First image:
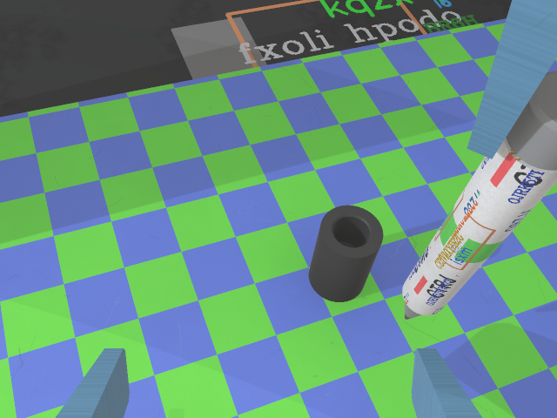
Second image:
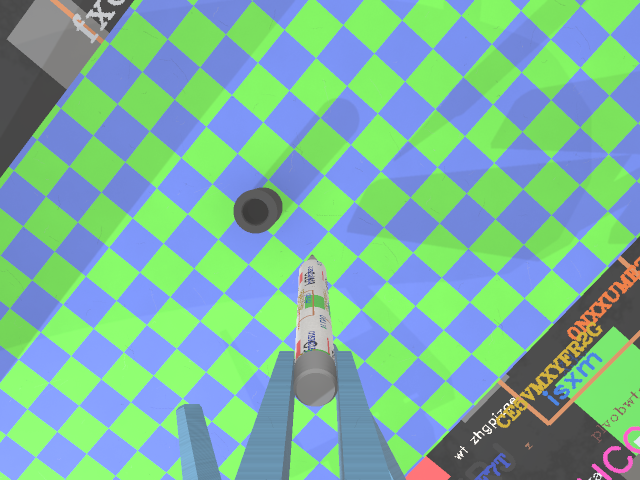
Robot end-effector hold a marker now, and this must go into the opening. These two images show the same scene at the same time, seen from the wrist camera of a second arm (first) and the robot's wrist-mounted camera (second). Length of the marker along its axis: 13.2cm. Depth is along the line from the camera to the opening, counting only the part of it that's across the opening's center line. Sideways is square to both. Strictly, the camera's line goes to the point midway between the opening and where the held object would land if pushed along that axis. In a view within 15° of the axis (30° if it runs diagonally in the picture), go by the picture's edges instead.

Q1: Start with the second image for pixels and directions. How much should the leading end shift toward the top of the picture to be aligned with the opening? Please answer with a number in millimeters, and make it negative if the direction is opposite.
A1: 26.1
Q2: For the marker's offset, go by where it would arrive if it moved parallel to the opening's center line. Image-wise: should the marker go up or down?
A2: Up
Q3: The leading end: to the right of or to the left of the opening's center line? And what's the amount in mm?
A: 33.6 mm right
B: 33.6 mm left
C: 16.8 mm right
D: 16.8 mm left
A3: A
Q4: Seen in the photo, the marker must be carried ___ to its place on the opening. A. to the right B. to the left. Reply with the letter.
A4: B
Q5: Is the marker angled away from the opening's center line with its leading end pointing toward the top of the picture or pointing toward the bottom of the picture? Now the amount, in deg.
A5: Up, 9°
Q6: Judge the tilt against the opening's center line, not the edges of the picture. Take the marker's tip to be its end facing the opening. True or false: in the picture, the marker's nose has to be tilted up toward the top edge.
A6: False
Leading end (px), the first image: [406, 317]
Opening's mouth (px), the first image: [351, 230]
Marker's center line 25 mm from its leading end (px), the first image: [423, 295]
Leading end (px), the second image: [312, 255]
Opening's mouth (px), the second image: [255, 211]
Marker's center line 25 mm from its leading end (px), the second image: [312, 271]
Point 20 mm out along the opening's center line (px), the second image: [250, 214]
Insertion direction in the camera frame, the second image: [0.01, -0.14, 0.99]
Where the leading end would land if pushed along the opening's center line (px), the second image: [312, 255]
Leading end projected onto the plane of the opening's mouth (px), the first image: [405, 319]
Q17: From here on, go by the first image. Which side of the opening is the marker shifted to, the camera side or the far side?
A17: The camera side, 27.6 mm.
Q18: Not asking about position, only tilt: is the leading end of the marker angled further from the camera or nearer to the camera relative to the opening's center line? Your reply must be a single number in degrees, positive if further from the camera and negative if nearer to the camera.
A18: 9
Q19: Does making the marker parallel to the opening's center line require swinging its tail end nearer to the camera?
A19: No
